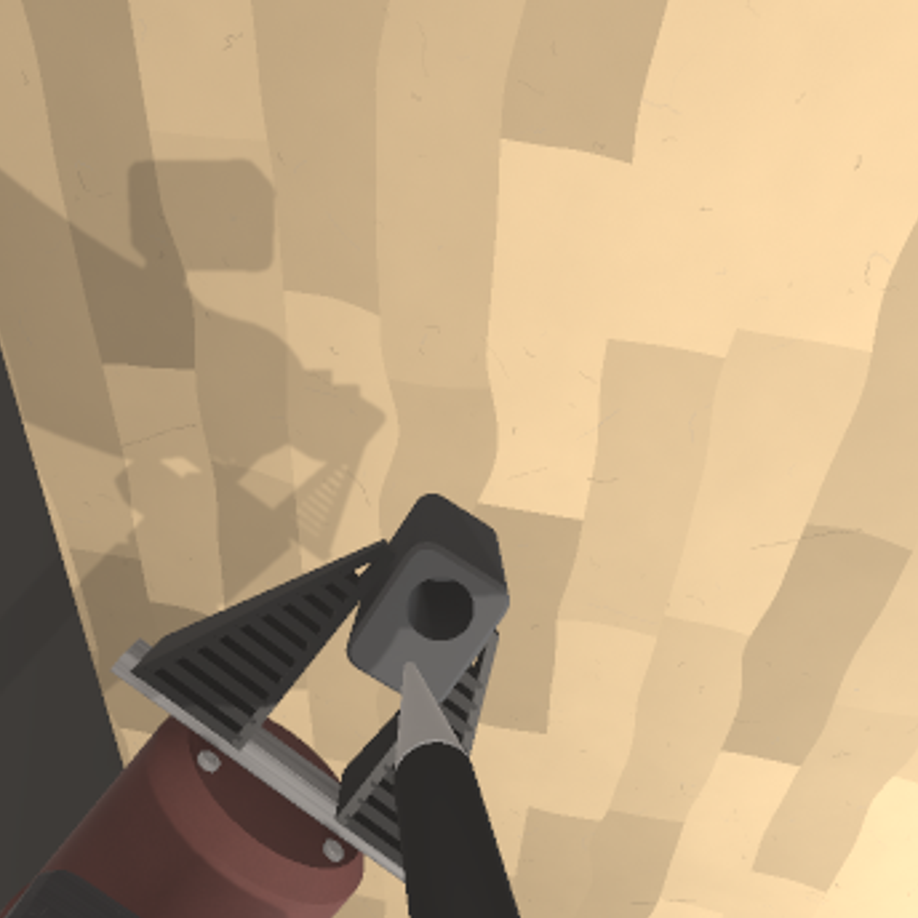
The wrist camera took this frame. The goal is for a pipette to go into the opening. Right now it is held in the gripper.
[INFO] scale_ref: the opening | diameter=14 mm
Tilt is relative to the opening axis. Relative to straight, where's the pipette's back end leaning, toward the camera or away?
It's leaning toward the camera.

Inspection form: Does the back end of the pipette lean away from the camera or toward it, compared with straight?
The back end leans 3° toward the camera.

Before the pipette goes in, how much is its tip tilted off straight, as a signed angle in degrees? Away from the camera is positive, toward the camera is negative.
+3°

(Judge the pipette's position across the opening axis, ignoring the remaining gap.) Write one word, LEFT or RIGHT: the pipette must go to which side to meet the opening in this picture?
RIGHT

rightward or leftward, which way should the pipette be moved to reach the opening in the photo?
rightward

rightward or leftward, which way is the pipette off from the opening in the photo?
leftward

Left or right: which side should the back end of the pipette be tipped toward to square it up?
Left

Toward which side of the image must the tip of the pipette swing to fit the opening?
Right

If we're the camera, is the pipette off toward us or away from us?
away from us
